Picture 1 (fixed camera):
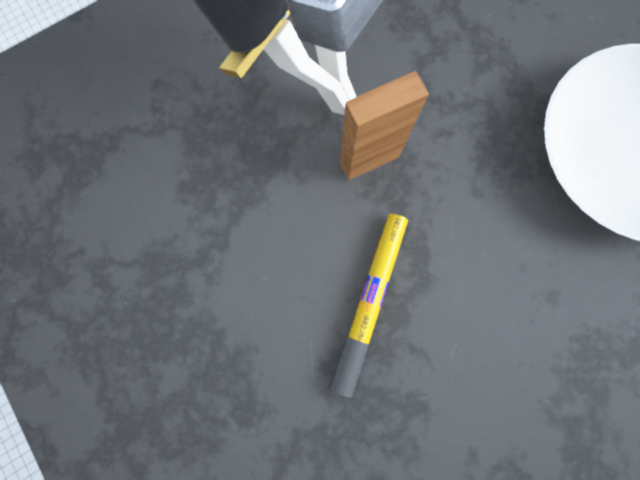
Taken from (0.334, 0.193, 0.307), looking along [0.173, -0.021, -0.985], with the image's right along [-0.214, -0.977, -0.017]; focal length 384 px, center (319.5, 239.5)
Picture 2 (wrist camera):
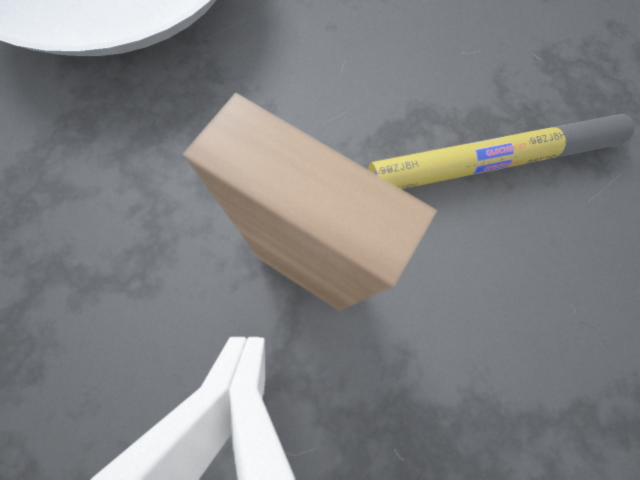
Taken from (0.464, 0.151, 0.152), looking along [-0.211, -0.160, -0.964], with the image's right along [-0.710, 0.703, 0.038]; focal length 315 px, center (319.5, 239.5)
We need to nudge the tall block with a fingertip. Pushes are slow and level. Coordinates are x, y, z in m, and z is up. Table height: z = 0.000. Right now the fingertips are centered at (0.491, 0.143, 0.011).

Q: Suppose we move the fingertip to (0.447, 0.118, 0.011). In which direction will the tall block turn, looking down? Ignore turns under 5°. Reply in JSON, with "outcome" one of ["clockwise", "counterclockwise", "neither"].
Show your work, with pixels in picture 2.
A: The push goes from (247, 358) to (284, 244).
In picture 2, it goes mostly up.
The center of mass is at (308, 245). Projected to the push's height, it's at (307, 265).
The push's line passes left of the center of mass.
Pushing up, left of the center of mass, turns it clockwise.
Answer: {"outcome": "clockwise"}
